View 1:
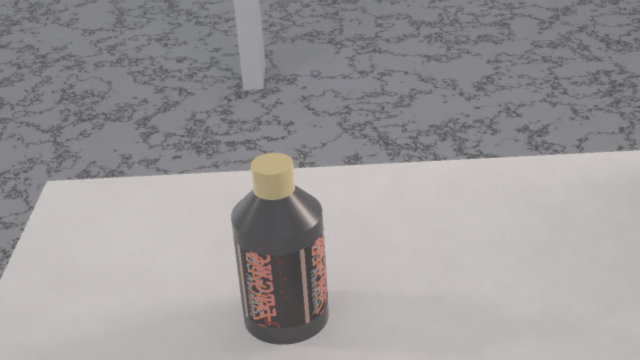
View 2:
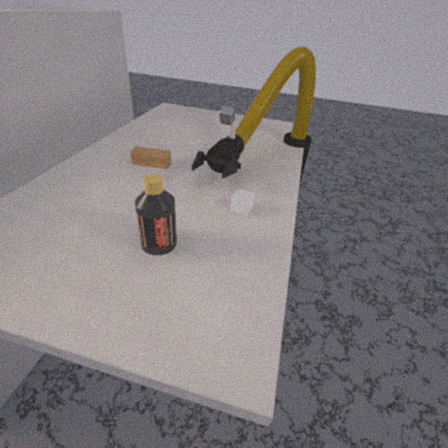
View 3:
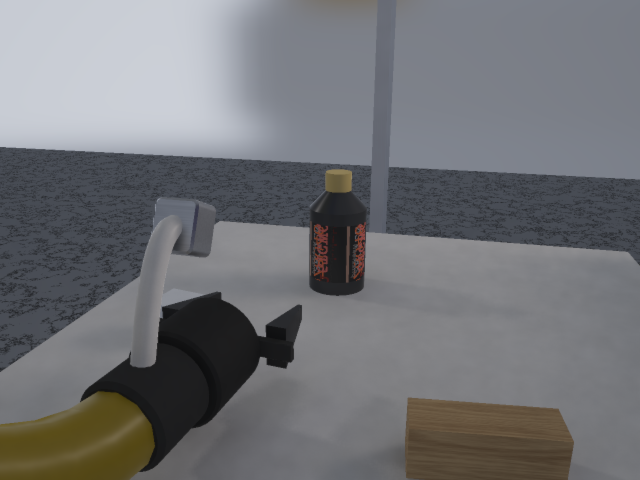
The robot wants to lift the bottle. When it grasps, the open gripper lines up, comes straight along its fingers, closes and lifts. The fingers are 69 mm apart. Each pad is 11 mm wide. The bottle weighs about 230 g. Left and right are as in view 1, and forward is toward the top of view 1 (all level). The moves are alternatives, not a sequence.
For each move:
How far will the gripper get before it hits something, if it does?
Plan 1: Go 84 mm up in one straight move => All the way
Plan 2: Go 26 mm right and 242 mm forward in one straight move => About 178 mm
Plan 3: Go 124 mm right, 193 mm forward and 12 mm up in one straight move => All the way
